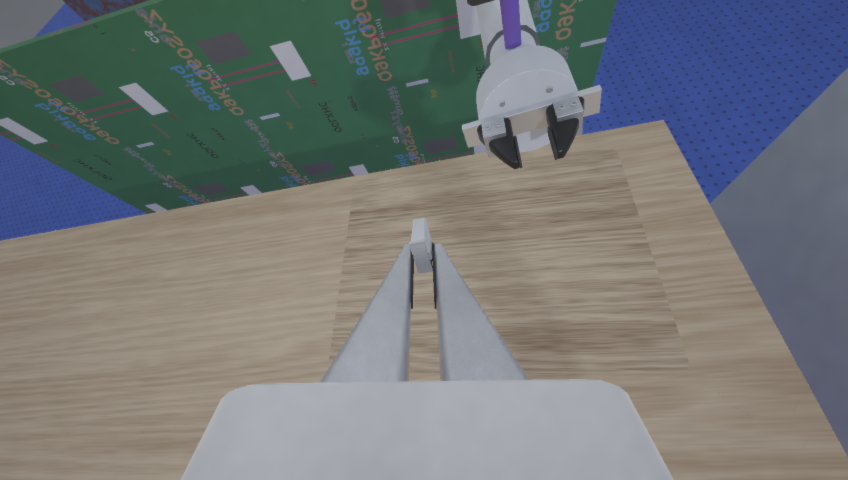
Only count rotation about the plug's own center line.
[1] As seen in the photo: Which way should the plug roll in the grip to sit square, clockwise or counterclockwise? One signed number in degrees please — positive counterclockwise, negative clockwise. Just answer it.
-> -14
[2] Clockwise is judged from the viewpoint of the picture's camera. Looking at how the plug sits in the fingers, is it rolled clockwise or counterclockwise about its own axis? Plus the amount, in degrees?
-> counterclockwise, 14°
